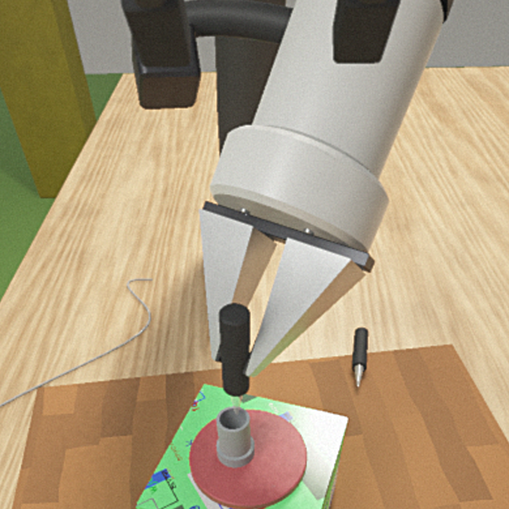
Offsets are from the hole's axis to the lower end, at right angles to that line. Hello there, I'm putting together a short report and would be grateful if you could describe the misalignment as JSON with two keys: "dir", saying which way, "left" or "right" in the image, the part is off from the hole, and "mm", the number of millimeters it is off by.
{"dir": "right", "mm": 2.4}
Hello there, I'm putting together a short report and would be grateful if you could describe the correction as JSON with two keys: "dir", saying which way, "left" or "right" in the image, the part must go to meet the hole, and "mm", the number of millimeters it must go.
{"dir": "left", "mm": 2.4}
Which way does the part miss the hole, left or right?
right
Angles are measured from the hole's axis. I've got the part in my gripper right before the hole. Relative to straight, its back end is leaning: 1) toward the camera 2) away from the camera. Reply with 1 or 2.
1
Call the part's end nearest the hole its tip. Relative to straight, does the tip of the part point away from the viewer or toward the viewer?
away
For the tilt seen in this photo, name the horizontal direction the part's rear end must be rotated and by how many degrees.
Left, 2°
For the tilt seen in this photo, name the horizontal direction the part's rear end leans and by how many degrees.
Right, 2°
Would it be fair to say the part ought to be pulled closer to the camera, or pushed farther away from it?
pulled
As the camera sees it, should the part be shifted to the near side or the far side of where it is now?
the near side
